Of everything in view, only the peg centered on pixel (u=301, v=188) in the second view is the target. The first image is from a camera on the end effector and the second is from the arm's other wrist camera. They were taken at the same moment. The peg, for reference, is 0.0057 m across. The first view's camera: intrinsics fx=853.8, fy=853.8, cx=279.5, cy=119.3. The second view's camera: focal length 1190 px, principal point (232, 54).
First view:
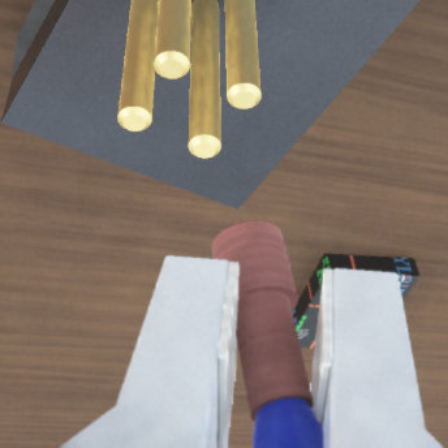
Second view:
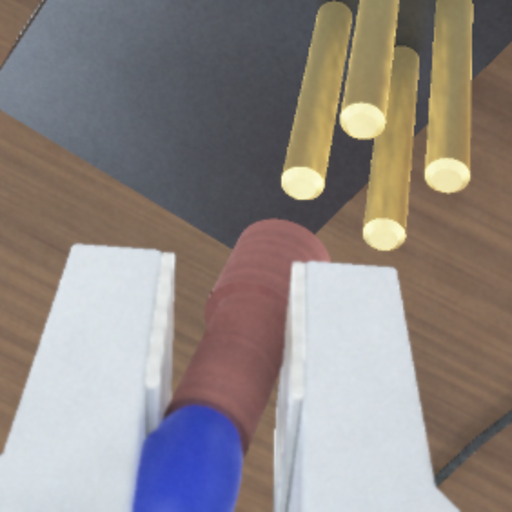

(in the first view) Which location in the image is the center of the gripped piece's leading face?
(246, 240)
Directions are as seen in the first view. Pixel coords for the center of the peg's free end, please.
(244, 99)
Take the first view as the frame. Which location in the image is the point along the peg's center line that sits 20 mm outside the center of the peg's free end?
(248, 190)
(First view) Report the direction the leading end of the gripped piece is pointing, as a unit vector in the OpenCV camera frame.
[-0.20, -0.73, 0.65]
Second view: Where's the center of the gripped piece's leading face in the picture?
(284, 258)
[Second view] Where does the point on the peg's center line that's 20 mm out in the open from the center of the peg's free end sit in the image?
(280, 298)
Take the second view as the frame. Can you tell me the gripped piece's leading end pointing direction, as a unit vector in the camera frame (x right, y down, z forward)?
[0.31, -0.46, 0.84]
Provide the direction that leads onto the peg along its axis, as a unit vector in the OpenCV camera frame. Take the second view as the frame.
[0.17, -0.55, 0.82]
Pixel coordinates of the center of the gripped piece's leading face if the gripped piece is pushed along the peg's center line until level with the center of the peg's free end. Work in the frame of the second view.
(308, 135)
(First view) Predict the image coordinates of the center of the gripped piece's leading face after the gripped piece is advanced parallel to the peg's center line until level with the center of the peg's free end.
(242, 138)
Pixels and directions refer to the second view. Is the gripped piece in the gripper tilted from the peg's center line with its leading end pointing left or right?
right
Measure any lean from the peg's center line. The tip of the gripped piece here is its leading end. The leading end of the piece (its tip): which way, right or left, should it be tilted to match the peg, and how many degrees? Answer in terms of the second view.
Left, 8°
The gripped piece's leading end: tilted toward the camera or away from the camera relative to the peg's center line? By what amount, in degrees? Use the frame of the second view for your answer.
away, 4 degrees
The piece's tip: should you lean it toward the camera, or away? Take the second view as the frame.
toward
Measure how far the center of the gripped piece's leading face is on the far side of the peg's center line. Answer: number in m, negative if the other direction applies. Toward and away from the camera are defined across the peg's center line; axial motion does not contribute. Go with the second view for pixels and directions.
-0.0088
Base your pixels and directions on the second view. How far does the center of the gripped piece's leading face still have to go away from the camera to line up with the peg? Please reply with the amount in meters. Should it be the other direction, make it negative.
0.0088
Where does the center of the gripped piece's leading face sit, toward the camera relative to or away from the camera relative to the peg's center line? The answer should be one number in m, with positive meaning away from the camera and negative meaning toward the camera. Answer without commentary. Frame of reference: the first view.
0.0088
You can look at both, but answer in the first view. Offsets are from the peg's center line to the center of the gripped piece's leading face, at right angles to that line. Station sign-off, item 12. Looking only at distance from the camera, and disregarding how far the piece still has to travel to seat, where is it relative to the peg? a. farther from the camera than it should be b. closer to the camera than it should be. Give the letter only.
a
